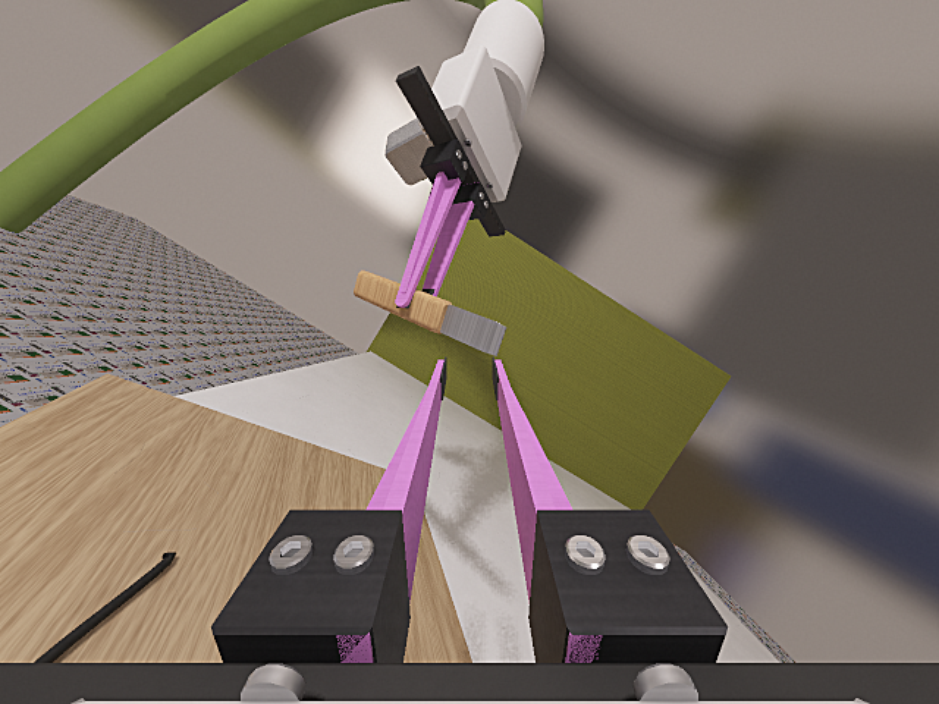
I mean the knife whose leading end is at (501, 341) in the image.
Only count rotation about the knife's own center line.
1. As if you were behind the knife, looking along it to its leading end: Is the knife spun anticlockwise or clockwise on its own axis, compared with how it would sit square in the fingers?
clockwise
